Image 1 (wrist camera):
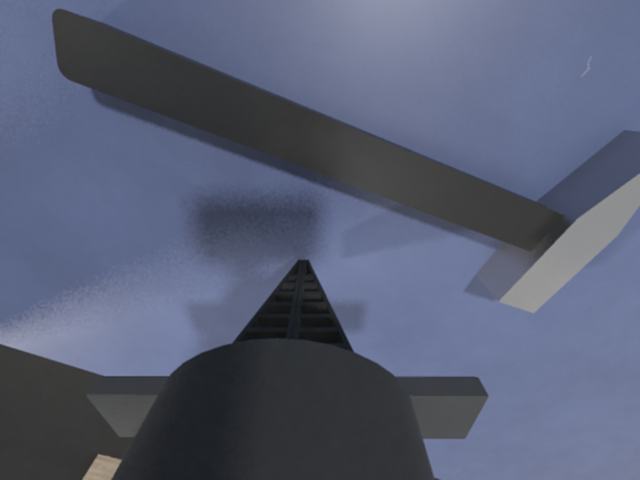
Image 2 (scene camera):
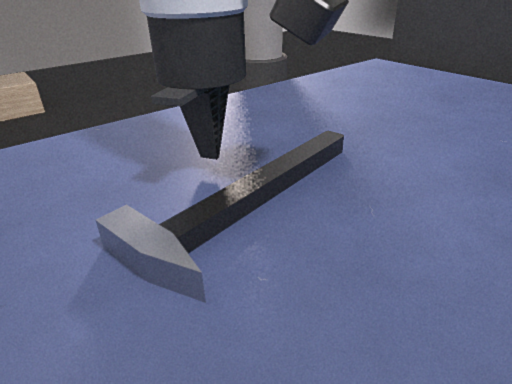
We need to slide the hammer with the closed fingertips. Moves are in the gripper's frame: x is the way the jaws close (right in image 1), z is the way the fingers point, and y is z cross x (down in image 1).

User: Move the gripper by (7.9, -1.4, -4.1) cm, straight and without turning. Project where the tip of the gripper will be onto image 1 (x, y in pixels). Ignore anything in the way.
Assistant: (524, 309)

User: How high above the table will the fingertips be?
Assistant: 5.4 cm

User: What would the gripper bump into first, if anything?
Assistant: Nothing
